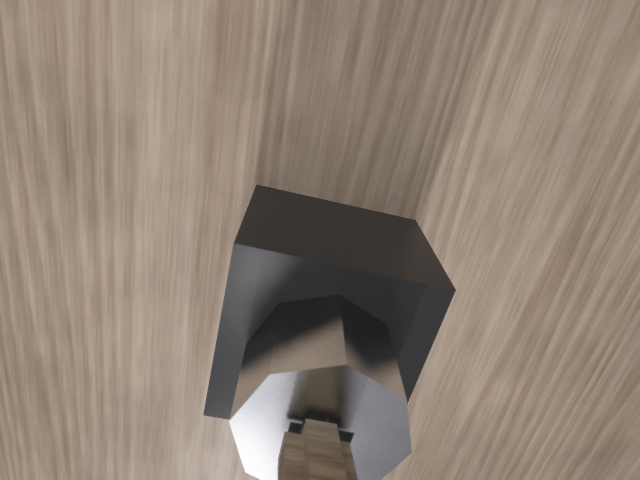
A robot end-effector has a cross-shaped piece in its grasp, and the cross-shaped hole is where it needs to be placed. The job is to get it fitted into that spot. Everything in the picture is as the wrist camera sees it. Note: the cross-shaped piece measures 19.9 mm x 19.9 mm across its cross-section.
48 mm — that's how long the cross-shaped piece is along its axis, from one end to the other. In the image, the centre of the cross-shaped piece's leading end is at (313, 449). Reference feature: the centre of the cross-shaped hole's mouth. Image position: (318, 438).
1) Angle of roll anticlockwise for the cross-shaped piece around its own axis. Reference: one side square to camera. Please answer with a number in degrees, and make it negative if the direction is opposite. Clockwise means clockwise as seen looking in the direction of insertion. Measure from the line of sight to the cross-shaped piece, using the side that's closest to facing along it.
-17.6
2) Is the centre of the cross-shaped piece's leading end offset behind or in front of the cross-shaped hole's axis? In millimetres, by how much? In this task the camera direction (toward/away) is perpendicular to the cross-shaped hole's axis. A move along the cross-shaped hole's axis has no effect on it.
in front, 0.4 mm
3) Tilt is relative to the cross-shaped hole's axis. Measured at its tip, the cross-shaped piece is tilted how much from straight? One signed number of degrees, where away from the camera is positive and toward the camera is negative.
+13.6°
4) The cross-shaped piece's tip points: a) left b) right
a
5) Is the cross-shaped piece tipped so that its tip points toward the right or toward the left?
Its tip points toward the left.
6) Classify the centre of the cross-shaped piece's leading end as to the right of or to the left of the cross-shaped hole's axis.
left
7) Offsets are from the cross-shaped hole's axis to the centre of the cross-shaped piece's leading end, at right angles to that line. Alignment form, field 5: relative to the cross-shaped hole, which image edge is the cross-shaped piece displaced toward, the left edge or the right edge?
Left edge
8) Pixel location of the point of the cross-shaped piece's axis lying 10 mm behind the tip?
(315, 472)
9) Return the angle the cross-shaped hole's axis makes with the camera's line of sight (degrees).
48.2 deg
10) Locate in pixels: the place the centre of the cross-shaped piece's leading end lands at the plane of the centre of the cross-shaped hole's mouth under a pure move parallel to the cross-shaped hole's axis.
(313, 437)
